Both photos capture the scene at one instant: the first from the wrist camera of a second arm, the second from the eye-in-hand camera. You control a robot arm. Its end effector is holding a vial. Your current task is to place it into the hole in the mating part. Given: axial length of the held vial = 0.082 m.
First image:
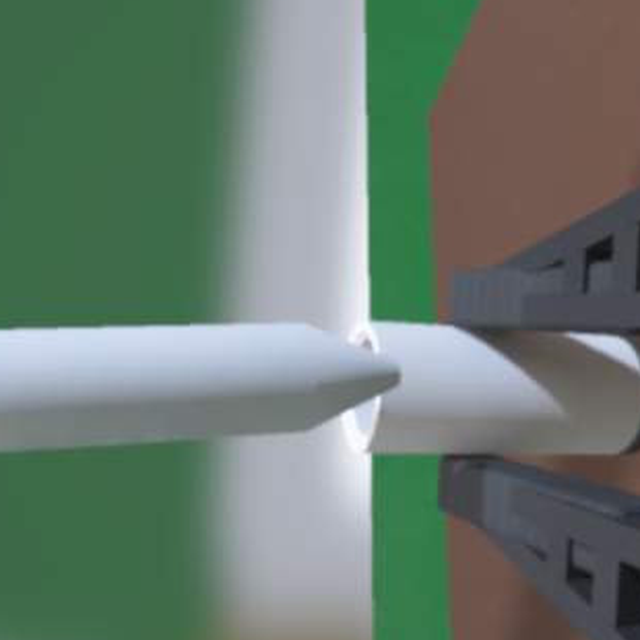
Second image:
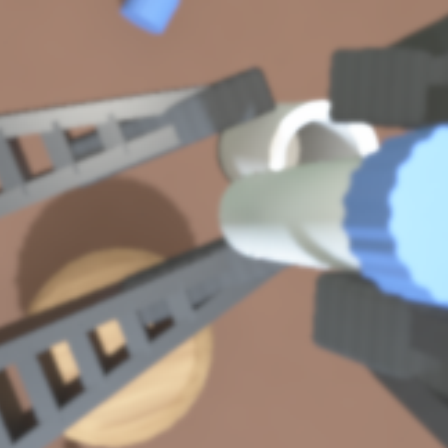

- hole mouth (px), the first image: [359, 386]
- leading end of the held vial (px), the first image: [397, 373]
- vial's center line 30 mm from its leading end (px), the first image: [113, 385]
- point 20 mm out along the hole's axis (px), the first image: [200, 381]
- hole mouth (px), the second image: [324, 158]
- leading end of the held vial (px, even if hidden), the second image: [243, 213]
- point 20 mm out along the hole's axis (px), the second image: [368, 165]
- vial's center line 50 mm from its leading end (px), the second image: [349, 214]
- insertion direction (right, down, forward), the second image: [-0.27, 0.01, 0.96]
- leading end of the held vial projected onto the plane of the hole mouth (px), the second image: [243, 213]
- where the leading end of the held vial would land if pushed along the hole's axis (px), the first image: [399, 373]

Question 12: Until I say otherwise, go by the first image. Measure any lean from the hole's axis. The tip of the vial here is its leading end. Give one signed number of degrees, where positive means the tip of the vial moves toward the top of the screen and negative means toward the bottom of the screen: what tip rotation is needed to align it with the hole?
-5

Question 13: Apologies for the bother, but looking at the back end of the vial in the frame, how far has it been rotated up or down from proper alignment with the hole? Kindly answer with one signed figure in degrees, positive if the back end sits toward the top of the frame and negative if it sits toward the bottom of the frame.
-5°

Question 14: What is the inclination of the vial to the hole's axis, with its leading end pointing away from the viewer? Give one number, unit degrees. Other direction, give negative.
-2

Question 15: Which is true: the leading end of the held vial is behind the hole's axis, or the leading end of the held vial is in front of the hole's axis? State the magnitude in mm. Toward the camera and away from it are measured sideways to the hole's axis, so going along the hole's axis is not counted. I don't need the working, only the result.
in front, 14.8 mm

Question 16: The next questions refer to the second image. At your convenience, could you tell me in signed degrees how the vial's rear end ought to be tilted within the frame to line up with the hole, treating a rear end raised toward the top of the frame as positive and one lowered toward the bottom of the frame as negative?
-5°

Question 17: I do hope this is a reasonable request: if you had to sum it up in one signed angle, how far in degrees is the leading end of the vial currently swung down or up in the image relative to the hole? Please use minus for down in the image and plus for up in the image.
-5°
